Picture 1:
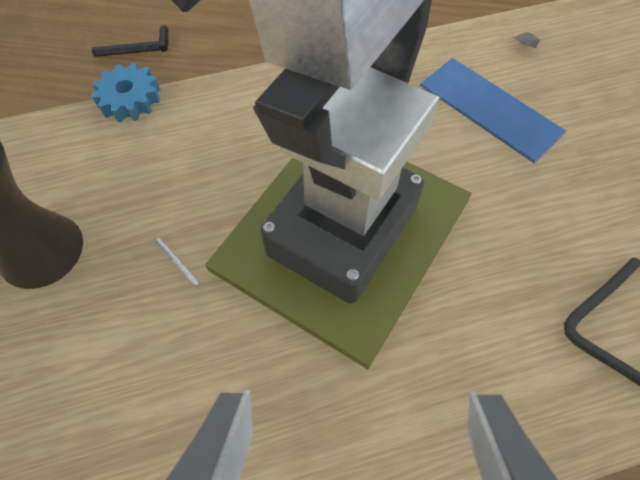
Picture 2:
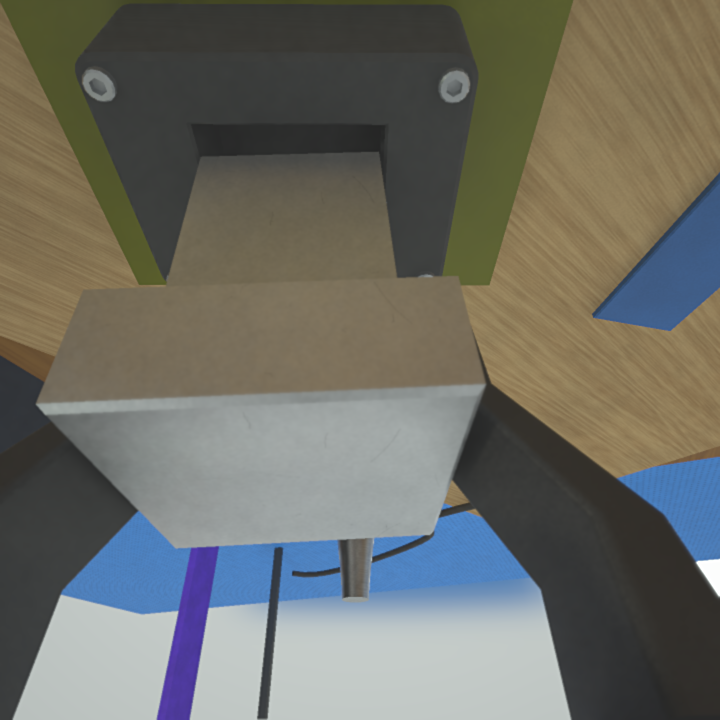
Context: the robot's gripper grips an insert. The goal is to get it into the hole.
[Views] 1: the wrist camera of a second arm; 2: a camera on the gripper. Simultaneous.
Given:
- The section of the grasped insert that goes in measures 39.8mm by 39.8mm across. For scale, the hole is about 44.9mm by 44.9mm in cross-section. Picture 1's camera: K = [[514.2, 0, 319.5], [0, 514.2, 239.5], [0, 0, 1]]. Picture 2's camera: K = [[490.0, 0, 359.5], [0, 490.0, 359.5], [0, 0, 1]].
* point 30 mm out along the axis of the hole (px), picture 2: (287, 288)
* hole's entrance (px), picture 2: (297, 209)
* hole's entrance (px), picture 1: (349, 204)
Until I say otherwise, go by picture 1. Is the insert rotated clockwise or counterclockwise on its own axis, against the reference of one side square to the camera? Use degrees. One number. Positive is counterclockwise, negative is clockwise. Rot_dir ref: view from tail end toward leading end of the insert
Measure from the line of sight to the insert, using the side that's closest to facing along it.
-26
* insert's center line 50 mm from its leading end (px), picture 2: (293, 388)
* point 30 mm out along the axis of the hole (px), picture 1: (352, 175)
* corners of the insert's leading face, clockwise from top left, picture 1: (339, 159), (397, 187), (363, 236), (304, 204)
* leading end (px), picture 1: (351, 196)
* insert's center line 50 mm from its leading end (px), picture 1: (357, 138)
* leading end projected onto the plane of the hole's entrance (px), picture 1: (350, 203)
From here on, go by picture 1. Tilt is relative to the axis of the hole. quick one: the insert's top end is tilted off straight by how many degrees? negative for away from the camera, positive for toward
-3°
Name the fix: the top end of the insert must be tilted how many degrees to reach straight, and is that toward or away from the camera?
3 degrees toward the camera
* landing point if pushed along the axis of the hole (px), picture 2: (301, 208)
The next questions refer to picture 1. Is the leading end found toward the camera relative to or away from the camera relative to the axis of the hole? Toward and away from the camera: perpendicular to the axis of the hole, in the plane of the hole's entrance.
away
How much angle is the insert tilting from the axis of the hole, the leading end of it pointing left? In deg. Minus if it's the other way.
1
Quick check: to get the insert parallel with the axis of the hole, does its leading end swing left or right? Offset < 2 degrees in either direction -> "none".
none
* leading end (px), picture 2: (299, 227)
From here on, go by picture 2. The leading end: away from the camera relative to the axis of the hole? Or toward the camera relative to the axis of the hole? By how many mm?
toward, 0.4 mm
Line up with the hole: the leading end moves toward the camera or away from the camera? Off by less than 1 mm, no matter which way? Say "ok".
ok
